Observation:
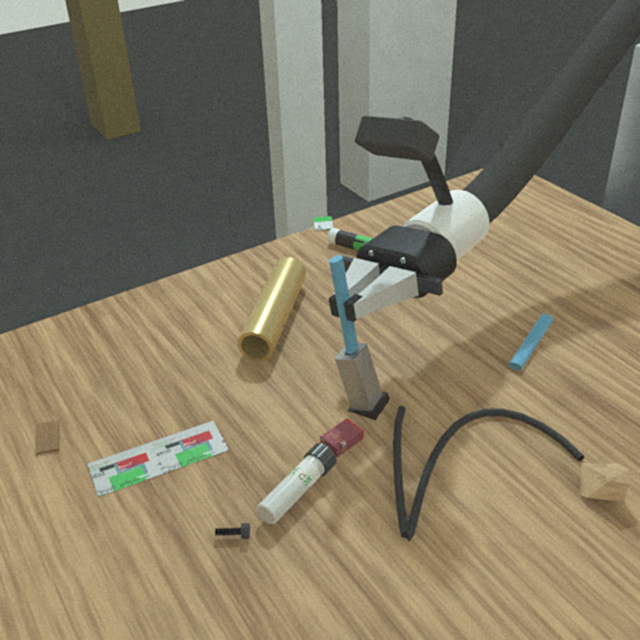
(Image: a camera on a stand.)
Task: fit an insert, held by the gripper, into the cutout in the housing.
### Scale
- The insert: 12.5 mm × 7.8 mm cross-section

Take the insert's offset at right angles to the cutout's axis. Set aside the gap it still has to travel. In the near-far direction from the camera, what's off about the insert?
It's too near the camera.

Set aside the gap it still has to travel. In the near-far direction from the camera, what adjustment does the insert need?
Move it farther from the camera.

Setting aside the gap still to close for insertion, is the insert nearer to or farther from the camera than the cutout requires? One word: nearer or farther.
nearer

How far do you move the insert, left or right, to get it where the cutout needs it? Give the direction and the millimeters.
1.6 mm left

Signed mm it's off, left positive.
-1.6 mm

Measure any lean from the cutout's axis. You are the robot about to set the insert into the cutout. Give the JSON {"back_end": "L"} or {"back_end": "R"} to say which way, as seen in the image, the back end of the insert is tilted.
{"back_end": "R"}

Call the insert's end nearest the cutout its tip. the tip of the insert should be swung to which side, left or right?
right

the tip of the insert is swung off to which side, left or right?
left

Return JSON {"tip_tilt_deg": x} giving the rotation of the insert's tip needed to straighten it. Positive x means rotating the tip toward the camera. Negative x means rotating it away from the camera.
{"tip_tilt_deg": 4}

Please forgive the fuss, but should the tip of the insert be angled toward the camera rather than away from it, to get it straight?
Yes
